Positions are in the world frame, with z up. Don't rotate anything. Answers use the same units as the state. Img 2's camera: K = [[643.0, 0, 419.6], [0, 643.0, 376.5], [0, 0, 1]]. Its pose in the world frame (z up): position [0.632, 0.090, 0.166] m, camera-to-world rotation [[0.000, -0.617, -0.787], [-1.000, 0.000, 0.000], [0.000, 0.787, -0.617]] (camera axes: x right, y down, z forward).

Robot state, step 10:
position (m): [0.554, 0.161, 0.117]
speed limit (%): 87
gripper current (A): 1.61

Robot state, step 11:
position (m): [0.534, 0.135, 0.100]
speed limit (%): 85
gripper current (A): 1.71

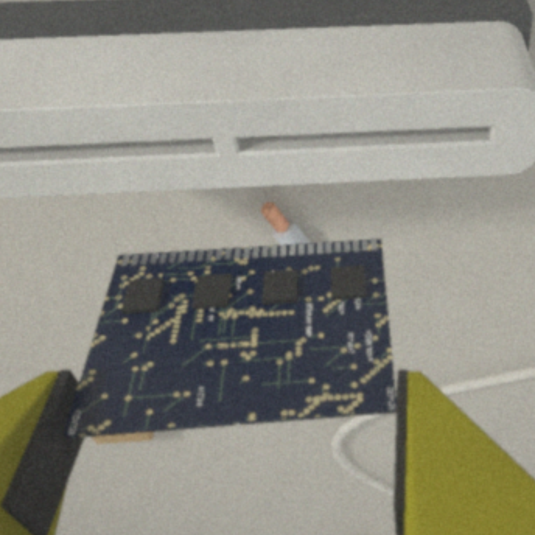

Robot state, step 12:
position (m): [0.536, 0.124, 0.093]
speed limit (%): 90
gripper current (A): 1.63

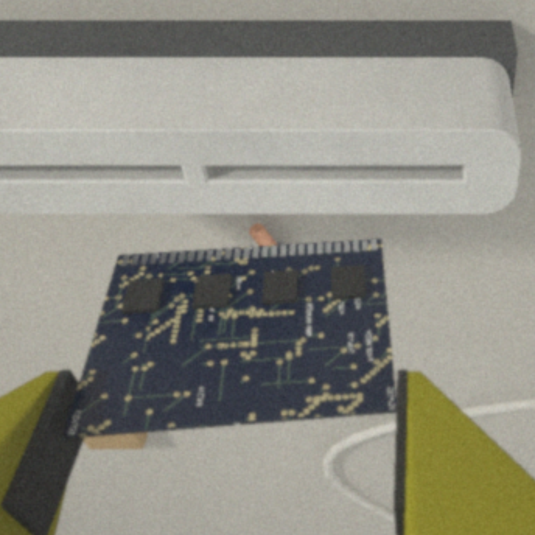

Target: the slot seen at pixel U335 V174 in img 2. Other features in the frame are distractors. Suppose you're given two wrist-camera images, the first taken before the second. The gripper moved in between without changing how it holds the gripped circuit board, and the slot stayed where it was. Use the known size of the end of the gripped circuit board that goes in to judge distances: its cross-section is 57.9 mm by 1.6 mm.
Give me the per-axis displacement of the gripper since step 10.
[-0.018, -0.037, -0.024]
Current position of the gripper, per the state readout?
[0.536, 0.124, 0.093]
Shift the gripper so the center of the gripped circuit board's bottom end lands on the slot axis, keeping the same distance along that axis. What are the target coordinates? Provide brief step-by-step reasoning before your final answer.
Now at [0.536, 0.124, 0.093]
Move by [0.007, -0.018, 0.000]
x: 0.536 + 0.007 = 0.543
y: 0.124 - 0.018 = 0.106
z: 0.093 + 0.000 = 0.093
Answer: [0.543, 0.106, 0.093]
